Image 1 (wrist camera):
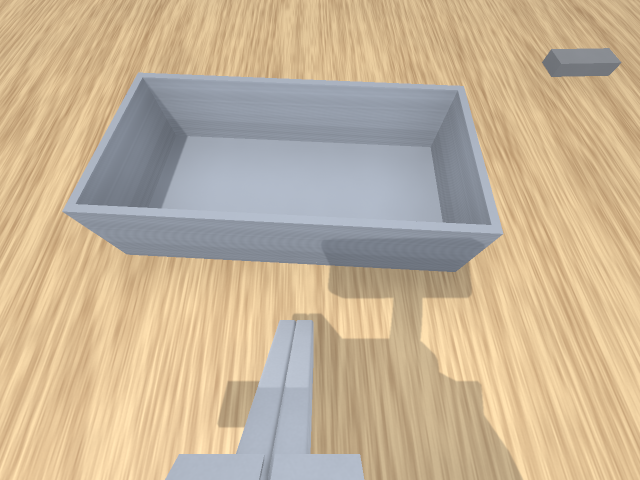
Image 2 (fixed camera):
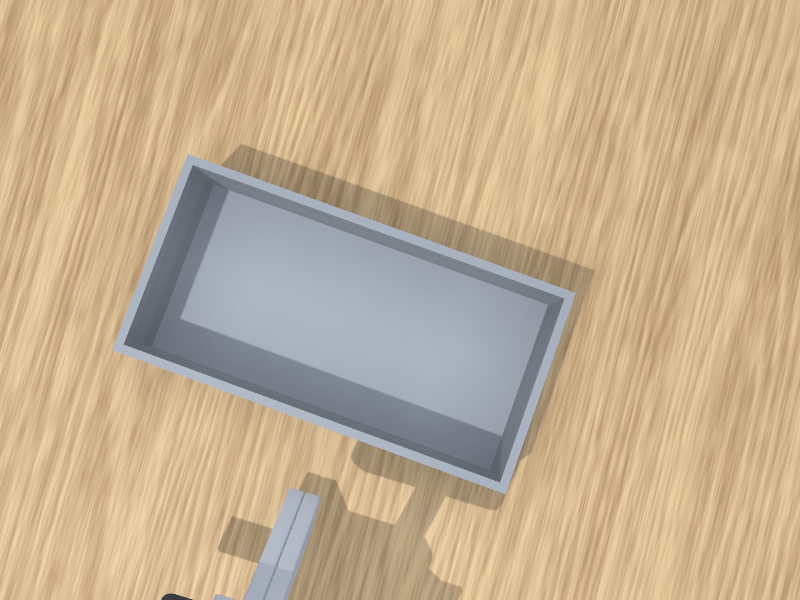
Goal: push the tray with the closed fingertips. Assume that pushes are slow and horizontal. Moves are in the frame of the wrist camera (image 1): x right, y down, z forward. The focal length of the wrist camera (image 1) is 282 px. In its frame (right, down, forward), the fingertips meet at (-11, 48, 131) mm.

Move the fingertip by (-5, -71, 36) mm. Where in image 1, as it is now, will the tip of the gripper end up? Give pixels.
(292, 200)

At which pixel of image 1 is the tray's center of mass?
(295, 178)

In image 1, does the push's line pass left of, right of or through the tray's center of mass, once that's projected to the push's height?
Through it

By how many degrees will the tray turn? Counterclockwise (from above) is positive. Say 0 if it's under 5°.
0

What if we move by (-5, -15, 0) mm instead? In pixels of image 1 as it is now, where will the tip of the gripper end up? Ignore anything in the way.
(286, 311)
